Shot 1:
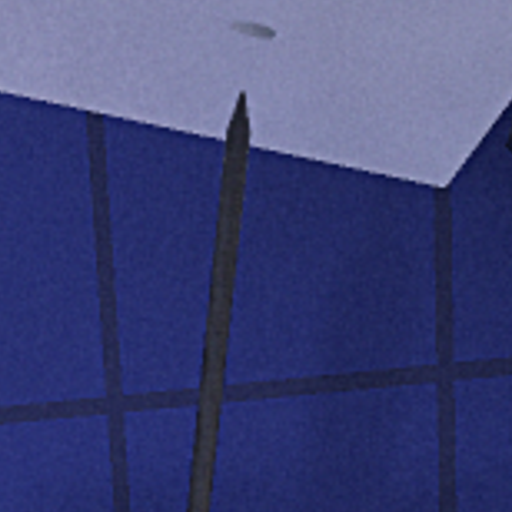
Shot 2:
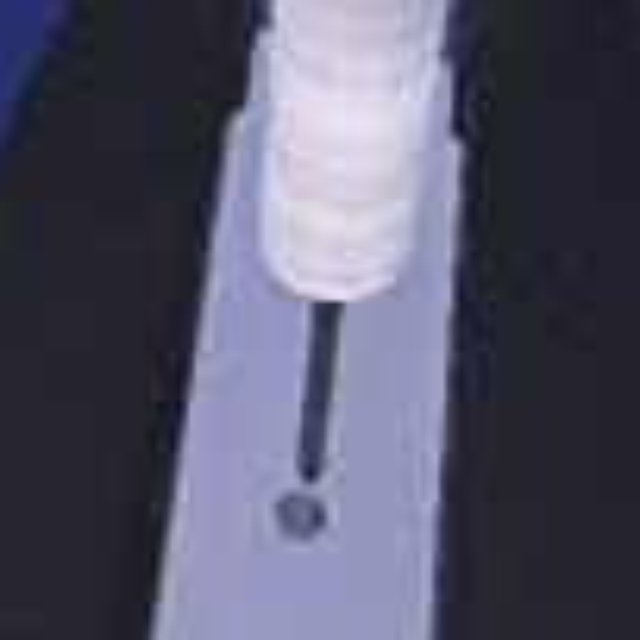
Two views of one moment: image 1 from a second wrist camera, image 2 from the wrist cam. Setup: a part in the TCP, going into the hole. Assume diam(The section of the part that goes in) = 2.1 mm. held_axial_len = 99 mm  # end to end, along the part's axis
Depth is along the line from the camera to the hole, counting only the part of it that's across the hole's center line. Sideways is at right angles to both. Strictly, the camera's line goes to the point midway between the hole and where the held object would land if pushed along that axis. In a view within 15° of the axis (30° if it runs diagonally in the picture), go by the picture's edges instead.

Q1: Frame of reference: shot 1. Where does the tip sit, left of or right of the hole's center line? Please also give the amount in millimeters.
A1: Right, 0.2 mm
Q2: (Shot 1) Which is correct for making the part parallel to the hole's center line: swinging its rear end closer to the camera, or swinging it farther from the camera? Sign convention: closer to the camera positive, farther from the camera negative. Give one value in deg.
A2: -0.2
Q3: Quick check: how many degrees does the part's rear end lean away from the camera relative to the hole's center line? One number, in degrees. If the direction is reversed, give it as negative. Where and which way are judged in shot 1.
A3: -0.2
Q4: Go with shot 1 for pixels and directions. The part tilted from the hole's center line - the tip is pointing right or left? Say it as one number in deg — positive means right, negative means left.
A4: -7.2
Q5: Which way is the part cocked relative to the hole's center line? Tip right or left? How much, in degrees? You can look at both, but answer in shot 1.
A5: Left, 7.2°
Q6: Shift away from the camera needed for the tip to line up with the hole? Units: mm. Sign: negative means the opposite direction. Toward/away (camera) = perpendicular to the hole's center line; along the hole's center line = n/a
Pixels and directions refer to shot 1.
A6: -0.4
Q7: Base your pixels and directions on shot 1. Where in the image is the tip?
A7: (242, 91)
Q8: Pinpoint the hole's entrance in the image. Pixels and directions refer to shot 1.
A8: (253, 30)
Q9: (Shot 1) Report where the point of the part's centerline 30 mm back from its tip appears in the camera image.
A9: (204, 456)
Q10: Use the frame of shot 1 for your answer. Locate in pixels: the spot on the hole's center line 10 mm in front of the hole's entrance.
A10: (225, 157)
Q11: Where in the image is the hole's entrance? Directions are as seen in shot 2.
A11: (300, 515)
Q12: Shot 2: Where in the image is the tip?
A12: (308, 485)
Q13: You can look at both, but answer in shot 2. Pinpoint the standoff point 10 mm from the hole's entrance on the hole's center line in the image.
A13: (323, 461)
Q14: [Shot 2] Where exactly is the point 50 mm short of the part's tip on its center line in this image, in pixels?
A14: (344, 144)
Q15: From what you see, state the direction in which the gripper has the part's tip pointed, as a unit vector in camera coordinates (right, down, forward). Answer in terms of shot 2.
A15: [-0.01, 0.62, 0.79]
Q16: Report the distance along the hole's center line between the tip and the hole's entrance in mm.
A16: 4.6 mm
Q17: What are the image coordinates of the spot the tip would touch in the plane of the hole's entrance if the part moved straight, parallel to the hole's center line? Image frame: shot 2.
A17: (298, 509)
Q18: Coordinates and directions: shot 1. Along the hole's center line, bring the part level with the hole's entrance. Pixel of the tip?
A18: (256, 32)
